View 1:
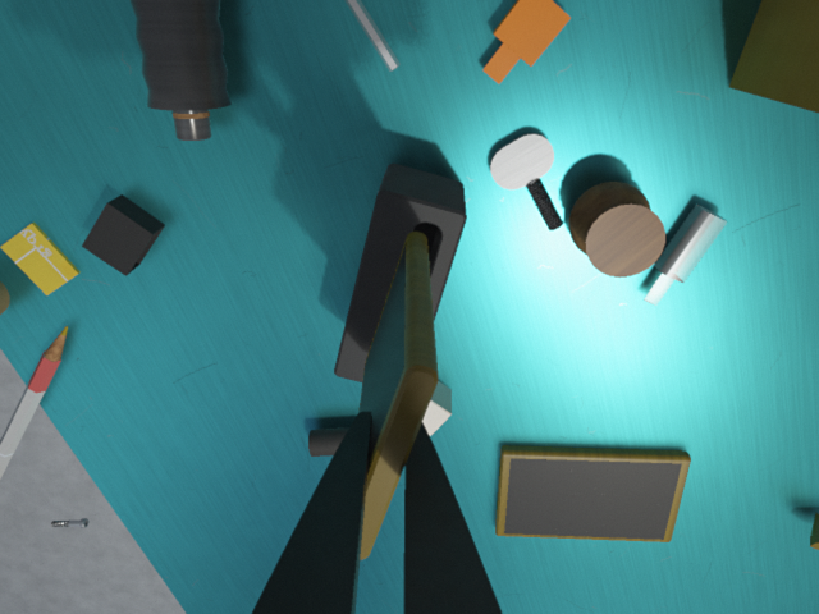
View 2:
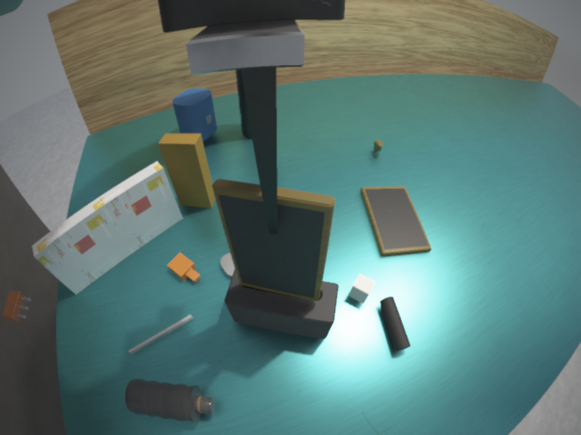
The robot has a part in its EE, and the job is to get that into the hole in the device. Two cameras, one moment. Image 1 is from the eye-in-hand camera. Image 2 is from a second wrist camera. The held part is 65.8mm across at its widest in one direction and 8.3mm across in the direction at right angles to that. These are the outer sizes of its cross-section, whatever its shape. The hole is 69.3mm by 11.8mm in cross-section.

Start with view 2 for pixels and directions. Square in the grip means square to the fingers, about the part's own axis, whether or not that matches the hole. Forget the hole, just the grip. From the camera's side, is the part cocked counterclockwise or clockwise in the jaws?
clockwise

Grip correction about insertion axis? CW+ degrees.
-17°

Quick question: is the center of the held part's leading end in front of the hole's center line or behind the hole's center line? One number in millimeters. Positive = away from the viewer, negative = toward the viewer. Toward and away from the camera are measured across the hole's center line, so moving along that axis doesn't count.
-5.3

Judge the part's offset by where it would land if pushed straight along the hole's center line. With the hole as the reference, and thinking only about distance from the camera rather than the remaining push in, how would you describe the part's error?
Closer to the camera than the target

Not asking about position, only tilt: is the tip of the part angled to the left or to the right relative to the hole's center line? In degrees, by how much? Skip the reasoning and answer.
right, 1°

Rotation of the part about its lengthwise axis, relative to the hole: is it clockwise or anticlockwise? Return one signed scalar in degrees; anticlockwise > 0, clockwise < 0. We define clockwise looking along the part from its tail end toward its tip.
-3

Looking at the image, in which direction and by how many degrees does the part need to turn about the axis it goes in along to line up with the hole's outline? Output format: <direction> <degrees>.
counterclockwise 3

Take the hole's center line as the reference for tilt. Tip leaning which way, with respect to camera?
Toward the camera.

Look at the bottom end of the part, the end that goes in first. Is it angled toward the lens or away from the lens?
toward
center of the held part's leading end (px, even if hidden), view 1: (394, 304)
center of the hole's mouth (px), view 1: (408, 299)
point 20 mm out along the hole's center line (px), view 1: (405, 320)
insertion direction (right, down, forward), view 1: [0.05, -0.44, 0.90]
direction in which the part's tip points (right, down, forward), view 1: [0.00, -0.42, 0.91]
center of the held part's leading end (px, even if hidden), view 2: (278, 289)
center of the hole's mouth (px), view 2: (280, 287)
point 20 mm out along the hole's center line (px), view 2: (279, 276)
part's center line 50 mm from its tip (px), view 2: (275, 252)
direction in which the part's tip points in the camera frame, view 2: [0.01, 0.68, 0.74]
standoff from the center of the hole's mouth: 8.2 mm
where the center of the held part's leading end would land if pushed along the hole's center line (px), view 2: (279, 293)
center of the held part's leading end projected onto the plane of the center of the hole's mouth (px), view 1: (396, 295)
